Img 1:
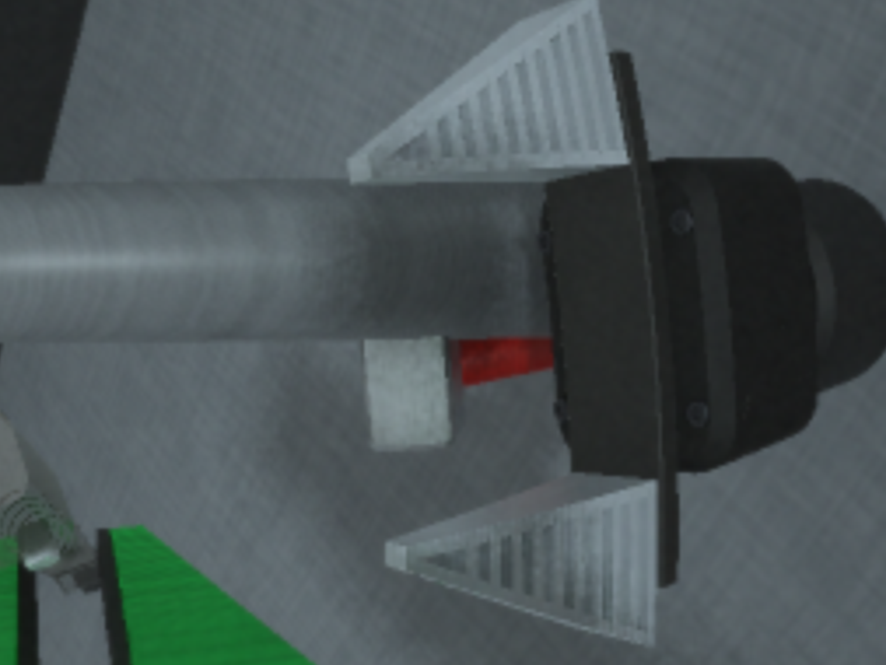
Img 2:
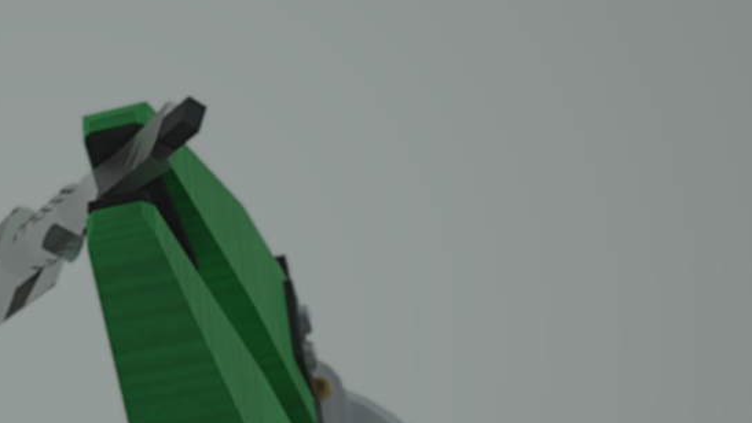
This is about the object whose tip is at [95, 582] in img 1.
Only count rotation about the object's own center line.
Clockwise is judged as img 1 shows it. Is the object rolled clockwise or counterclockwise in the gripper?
counterclockwise

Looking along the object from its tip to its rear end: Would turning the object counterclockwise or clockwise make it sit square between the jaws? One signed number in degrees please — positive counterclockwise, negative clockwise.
14

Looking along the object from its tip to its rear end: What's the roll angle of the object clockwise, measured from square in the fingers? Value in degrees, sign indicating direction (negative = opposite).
14
